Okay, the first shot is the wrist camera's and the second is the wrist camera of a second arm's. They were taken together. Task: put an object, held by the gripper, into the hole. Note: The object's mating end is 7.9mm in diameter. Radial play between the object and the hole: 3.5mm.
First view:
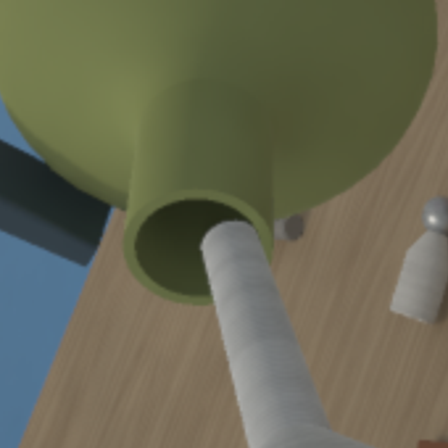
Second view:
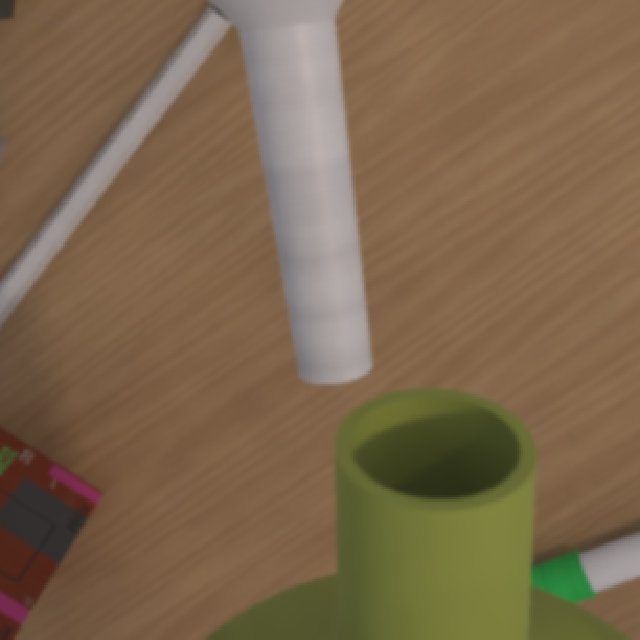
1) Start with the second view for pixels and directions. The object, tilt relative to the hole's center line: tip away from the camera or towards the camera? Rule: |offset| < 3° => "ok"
Towards

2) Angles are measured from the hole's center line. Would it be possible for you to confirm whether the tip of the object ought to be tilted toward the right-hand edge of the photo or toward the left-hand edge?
It ought to be tilted toward the left-hand edge.

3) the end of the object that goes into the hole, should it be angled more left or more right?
left
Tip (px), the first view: [230, 243]
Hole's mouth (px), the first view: [198, 248]
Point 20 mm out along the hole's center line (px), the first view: [189, 379]
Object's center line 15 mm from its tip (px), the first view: [260, 341]
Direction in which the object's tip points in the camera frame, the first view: [-0.22, -0.45, 0.87]
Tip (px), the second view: [335, 369]
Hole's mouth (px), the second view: [434, 444]
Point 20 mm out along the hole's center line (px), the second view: [437, 236]
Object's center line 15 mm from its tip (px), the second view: [311, 198]
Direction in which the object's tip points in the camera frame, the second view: [0.14, 0.98, 0.14]
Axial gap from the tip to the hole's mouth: 7.7 mm
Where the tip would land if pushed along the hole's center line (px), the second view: [337, 446]
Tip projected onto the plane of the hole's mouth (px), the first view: [231, 197]

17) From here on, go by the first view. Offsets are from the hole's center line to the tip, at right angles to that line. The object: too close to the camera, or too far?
Too close

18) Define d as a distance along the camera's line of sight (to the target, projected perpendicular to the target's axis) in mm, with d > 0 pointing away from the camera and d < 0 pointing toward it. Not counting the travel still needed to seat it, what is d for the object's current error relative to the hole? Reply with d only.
-7.7
